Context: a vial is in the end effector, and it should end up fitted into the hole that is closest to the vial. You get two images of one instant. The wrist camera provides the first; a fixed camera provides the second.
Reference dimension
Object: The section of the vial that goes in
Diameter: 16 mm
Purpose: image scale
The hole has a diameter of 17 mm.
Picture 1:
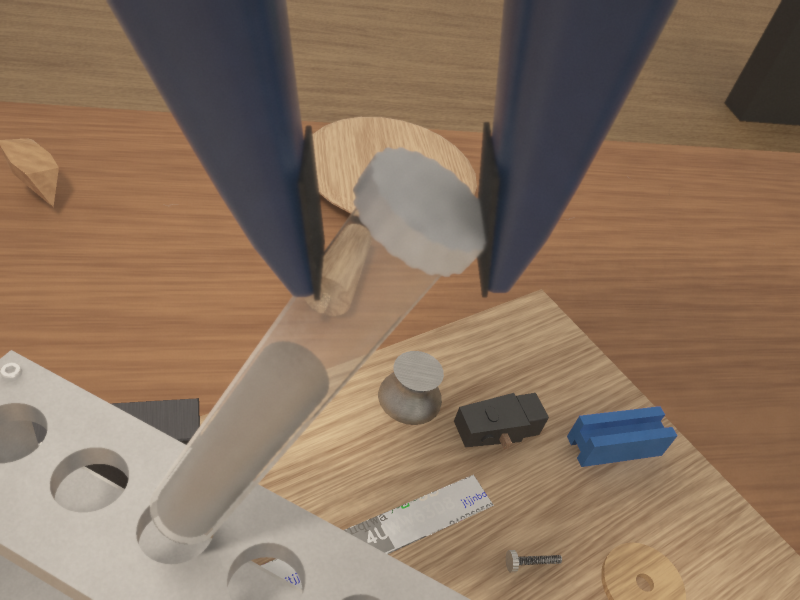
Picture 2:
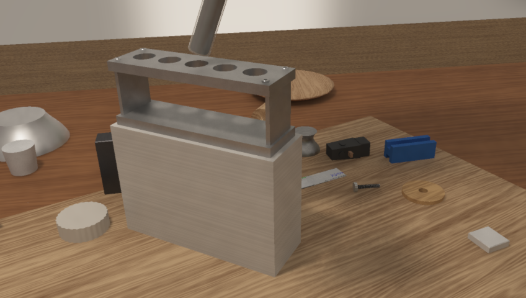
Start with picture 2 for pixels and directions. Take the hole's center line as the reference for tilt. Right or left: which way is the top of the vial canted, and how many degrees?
Right, 20.9 degrees
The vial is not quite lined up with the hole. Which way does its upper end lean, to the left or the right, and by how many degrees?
To the right, 20.9°
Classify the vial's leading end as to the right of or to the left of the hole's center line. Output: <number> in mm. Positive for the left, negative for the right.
-2
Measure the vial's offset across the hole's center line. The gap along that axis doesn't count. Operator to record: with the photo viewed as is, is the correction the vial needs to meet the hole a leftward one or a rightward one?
Leftward
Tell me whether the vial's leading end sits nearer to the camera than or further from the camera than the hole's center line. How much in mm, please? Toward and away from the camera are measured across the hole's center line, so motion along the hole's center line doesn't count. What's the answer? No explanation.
Nearer, 1 mm
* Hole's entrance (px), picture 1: (176, 527)
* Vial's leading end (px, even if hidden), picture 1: (185, 510)
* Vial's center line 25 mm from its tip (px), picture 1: (229, 454)
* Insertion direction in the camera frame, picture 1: [-0.18, 0.69, 0.70]
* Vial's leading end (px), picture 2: (198, 52)
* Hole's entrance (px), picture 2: (196, 63)
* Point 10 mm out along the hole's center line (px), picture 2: (195, 49)
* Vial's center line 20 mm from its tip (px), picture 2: (206, 25)
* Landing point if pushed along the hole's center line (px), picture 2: (199, 63)
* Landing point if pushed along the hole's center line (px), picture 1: (186, 529)
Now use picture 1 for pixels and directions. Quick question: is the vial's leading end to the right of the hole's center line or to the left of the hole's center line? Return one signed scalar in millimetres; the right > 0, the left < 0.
2
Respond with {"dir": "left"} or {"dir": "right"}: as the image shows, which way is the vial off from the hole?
{"dir": "right"}
